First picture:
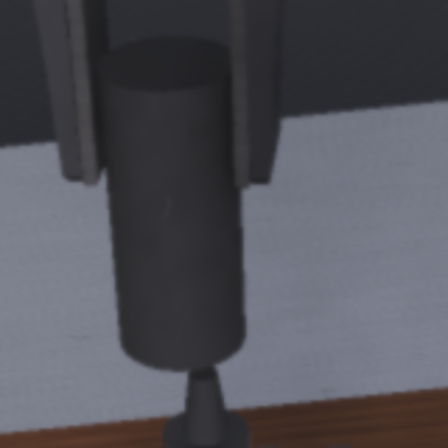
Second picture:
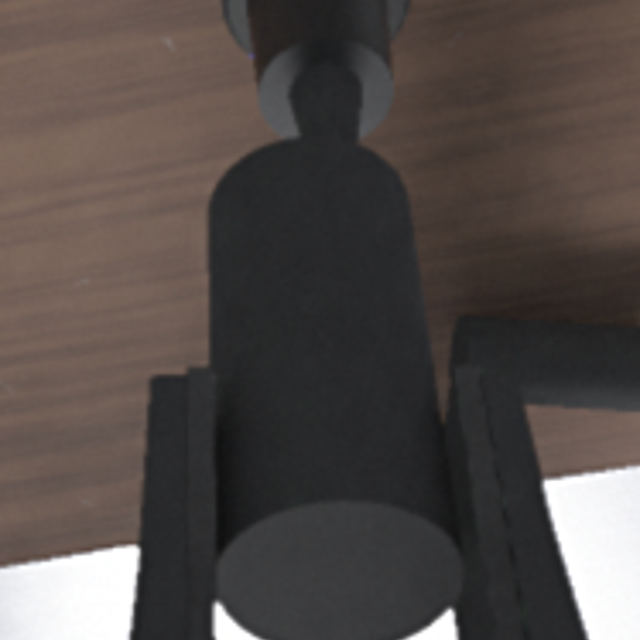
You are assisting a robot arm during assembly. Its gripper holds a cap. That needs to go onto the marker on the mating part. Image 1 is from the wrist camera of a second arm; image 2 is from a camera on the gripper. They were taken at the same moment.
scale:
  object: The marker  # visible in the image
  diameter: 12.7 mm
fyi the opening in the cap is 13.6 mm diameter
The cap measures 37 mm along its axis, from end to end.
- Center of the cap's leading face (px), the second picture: (308, 213)
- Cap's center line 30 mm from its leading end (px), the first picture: (170, 117)
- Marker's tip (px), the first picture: (203, 372)
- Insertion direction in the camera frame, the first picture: [0.05, 0.83, 0.56]
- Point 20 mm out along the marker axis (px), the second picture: (349, 333)
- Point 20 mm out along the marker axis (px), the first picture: (196, 234)
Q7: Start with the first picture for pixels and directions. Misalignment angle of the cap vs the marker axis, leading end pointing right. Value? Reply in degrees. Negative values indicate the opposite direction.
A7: 0
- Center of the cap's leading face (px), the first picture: (183, 338)
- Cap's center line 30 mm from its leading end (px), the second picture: (331, 503)
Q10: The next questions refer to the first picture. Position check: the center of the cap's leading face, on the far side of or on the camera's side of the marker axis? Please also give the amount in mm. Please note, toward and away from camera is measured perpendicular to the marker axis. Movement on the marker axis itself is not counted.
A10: 0 mm
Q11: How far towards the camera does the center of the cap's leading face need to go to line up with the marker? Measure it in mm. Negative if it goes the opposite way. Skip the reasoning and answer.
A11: 0
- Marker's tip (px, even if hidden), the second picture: (332, 162)
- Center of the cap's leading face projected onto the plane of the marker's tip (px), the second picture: (304, 169)
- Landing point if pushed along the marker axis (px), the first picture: (185, 375)
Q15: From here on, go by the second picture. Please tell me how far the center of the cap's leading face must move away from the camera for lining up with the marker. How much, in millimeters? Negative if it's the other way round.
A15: 0
